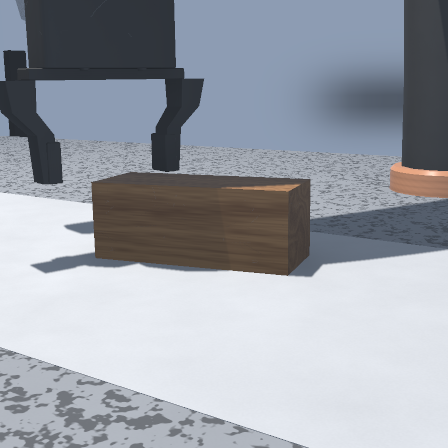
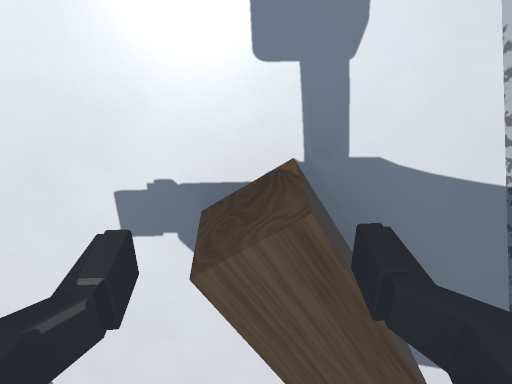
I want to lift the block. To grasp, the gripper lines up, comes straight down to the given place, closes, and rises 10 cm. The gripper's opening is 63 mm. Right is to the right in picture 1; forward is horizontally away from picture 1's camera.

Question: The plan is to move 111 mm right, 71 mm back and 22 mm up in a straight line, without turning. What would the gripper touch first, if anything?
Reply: Nothing
